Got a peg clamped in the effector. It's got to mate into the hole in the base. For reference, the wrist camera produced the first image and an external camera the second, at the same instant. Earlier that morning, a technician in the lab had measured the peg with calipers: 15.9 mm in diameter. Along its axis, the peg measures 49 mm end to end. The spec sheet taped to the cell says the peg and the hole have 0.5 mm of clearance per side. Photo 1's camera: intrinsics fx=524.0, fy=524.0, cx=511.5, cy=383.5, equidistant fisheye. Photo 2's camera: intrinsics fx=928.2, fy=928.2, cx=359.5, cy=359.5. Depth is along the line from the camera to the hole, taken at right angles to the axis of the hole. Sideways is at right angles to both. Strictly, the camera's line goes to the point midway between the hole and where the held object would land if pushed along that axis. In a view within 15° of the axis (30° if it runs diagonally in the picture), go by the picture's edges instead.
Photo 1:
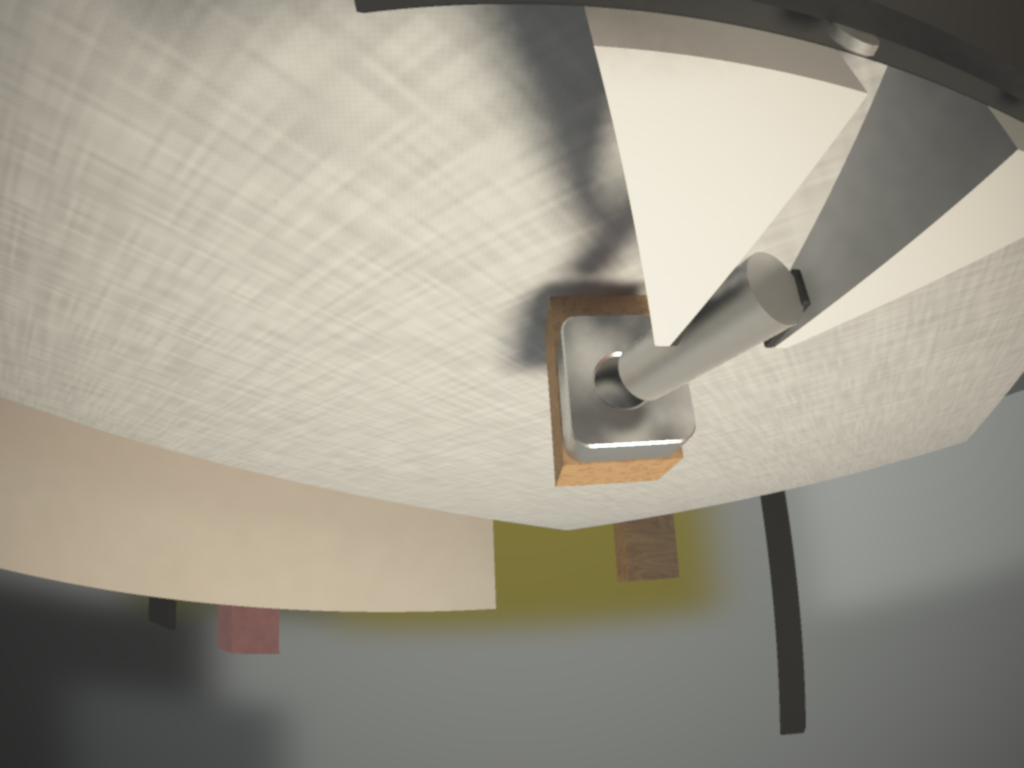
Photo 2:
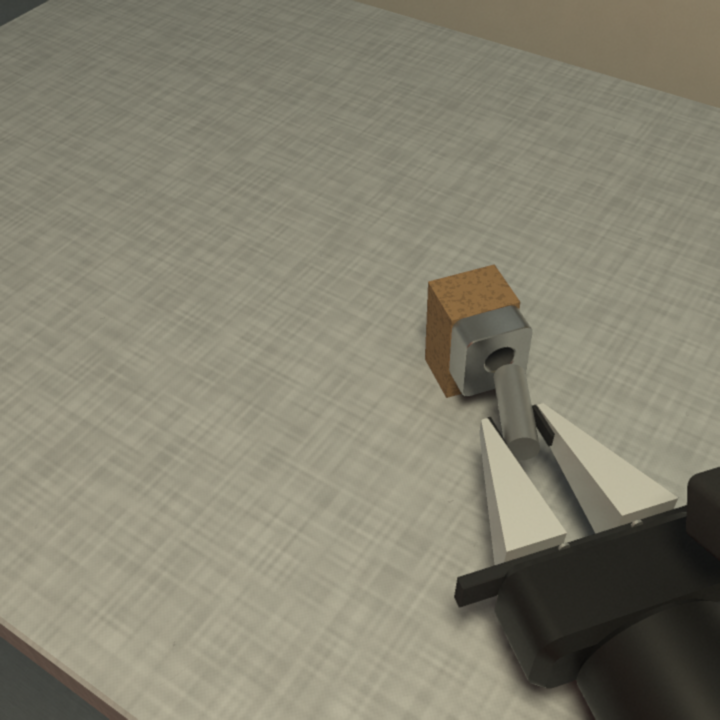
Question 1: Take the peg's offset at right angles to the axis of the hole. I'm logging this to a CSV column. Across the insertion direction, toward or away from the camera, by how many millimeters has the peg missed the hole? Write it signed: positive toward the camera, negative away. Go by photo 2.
4.5
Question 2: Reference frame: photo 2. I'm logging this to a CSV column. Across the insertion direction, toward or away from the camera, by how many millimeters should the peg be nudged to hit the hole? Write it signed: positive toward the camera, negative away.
-4.5
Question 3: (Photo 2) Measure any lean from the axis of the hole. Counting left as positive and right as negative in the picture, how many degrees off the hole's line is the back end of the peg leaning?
15°
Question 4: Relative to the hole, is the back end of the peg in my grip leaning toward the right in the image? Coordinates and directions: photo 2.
No
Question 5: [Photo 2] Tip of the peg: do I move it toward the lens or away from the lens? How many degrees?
Toward the lens, 13°
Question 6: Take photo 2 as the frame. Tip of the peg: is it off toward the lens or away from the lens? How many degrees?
Away from the lens, 13°
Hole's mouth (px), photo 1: (623, 380)
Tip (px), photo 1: (644, 371)
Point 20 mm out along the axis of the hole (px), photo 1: (638, 349)
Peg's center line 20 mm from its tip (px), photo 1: (689, 343)
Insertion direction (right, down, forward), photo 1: [0.00, 0.40, 0.92]
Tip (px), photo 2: (509, 375)
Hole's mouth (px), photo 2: (500, 359)
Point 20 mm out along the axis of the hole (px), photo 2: (517, 387)
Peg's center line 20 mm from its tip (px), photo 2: (514, 404)
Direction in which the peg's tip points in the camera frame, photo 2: [0.00, -0.68, 0.74]
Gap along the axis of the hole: 14.7 mm
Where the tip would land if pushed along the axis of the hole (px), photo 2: (497, 355)
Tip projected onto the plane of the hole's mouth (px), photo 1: (632, 392)
